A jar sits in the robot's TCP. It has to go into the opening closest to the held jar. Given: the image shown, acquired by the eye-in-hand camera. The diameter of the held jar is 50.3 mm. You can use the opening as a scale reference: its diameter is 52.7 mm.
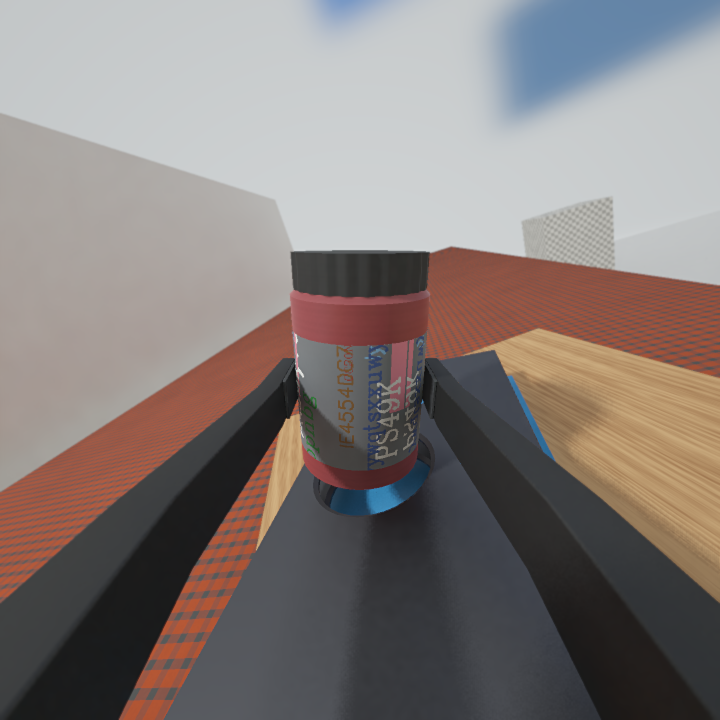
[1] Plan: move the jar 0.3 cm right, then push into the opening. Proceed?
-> Not yet. Tilt the jar's rear end 16.8° left and 4.7° away from the camera, pivoting on its bottom. Then make that move, and slide it straight in.
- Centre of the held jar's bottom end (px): [359, 451]
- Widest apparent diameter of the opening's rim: 118 px
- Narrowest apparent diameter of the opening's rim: 76 px
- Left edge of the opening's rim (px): [317, 486]
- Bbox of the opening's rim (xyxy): [317, 429, 429, 512]
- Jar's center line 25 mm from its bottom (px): [359, 401]
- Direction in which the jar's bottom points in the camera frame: [0.00, 0.93, 0.36]
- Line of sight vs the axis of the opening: 52.8°
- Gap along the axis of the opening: 0.8 cm
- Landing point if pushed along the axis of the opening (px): [365, 465]
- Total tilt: 17.5°
